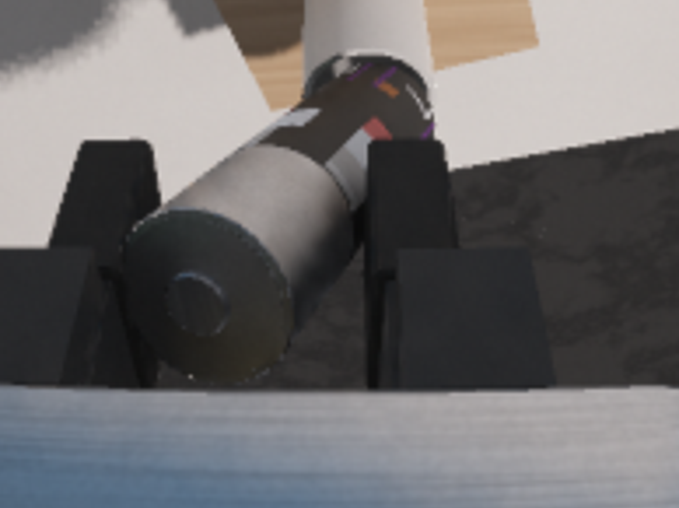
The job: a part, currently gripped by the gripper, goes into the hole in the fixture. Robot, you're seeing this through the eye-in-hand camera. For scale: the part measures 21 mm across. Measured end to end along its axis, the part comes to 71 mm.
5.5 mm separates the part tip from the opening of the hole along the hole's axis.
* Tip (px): (376,121)
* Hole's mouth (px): (369,100)
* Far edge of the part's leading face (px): (370,177)
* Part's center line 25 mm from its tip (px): (331,166)
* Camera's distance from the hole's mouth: 16.2 cm
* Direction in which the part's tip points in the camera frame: [0.29, -0.37, 0.88]
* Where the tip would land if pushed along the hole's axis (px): (374,100)
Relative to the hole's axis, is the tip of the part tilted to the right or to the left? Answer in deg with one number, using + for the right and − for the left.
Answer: +16
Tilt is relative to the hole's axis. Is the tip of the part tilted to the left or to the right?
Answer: The tip is tilted to the right.
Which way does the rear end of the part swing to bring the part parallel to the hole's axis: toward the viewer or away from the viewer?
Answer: Away
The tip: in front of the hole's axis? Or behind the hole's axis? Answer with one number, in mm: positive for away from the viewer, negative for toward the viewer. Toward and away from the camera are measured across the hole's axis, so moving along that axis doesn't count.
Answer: +0.1
